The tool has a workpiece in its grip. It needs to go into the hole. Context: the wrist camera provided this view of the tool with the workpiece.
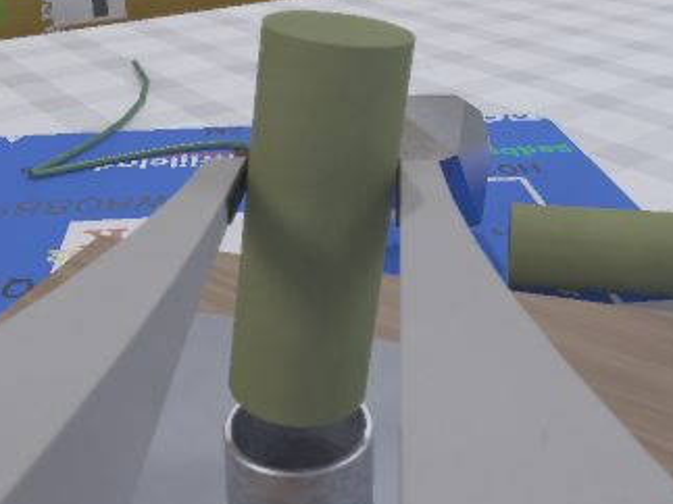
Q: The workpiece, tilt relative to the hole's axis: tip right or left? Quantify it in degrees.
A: left, 7°
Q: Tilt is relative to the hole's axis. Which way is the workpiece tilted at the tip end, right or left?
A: Left
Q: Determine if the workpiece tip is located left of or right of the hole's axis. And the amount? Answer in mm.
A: left, 0.1 mm
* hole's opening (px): [298, 423]
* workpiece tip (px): [297, 384]
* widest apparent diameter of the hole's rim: 136 px
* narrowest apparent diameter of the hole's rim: 86 px
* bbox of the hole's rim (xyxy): [230, 383, 366, 468]
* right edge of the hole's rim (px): [366, 419]
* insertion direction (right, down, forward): [0.00, 0.95, 0.31]
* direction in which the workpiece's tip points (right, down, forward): [-0.12, 0.95, 0.29]
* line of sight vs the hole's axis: 53°
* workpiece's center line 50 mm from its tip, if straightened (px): [290, 102]
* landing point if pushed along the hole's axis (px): [298, 423]
